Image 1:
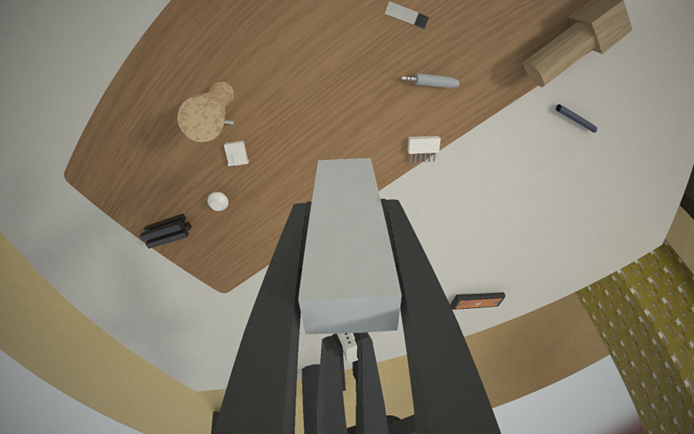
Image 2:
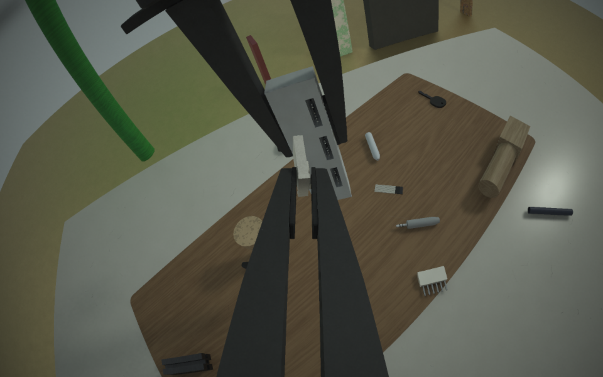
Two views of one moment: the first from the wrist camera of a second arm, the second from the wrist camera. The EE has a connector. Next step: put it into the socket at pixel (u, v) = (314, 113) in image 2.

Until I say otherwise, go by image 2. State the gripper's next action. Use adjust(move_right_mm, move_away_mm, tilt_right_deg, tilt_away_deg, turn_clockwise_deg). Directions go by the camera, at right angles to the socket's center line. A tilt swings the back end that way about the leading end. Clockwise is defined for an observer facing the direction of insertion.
adjust(10.1, -3.5, -5, -19, -18)
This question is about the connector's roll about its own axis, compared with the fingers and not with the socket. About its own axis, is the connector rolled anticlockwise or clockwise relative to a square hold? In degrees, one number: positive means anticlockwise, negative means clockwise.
-2
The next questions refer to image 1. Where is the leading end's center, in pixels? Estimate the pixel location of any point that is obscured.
[343, 327]
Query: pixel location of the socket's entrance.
[370, 284]
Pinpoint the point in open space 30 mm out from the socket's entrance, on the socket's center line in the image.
[369, 335]
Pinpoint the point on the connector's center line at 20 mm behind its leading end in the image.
[344, 340]
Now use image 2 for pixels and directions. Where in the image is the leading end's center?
[297, 145]
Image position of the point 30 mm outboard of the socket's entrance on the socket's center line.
[318, 146]
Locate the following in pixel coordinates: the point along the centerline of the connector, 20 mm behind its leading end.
[302, 181]
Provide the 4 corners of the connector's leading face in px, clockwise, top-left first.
[293, 135], [302, 134], [301, 155], [293, 156]
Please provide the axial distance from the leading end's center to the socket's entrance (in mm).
24.4 mm
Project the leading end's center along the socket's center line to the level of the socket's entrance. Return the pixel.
[296, 119]
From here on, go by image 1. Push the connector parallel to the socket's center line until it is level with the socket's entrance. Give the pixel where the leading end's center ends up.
[340, 284]
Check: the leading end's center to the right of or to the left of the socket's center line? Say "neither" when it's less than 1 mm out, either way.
Left
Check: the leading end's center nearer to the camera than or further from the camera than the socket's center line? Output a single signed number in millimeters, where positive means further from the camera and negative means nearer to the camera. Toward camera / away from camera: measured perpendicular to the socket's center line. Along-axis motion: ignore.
0.6
